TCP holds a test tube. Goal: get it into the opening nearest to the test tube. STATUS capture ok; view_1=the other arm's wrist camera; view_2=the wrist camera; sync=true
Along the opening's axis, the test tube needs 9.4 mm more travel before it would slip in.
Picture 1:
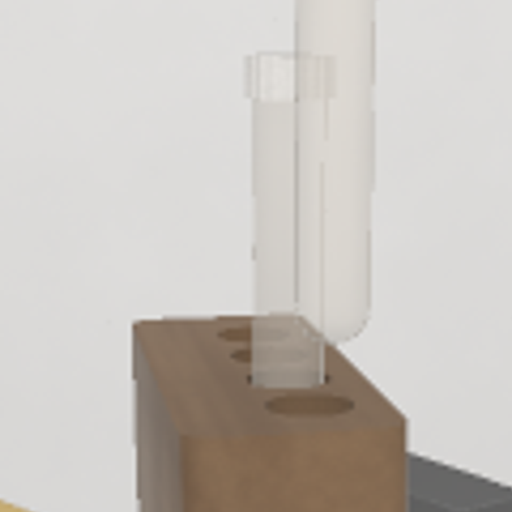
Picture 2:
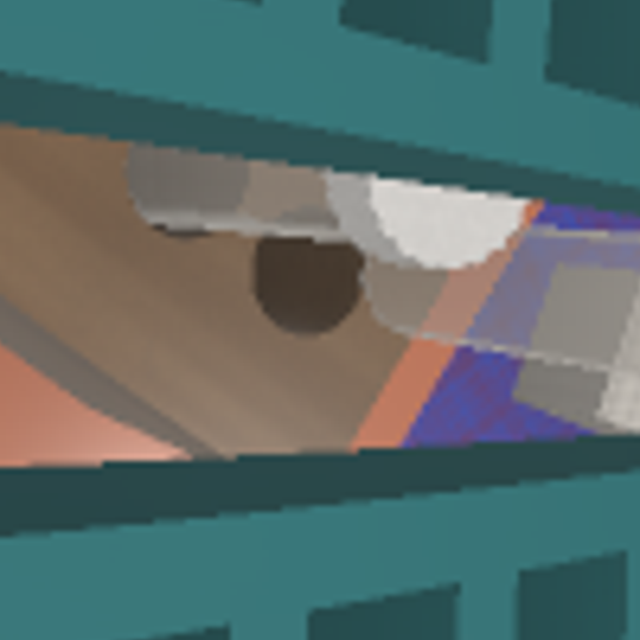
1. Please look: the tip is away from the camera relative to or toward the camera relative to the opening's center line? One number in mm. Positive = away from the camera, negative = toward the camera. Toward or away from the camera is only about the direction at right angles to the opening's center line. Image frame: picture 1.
-2.7
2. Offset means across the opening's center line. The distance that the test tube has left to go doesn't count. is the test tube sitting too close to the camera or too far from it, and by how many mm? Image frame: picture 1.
too close to the camera, 2.7 mm
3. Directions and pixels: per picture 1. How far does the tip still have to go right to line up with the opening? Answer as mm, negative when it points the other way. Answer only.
-3.1
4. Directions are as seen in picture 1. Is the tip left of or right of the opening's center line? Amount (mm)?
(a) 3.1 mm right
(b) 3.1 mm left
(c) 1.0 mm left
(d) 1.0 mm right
a
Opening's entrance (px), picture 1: (309, 405)
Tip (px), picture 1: (331, 343)
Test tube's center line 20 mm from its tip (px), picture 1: (333, 196)
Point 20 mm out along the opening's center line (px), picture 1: (309, 262)
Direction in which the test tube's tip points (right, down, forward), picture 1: [-0.04, 0.97, 0.23]
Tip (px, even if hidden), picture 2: (392, 275)
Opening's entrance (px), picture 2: (309, 270)
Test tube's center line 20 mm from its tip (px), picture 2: (509, 289)
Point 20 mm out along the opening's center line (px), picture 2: (410, 283)
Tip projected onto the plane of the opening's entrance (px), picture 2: (346, 269)
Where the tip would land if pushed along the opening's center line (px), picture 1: (331, 410)
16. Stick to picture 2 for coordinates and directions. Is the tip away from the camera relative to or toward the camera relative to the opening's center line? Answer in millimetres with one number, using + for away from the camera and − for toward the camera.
4.1
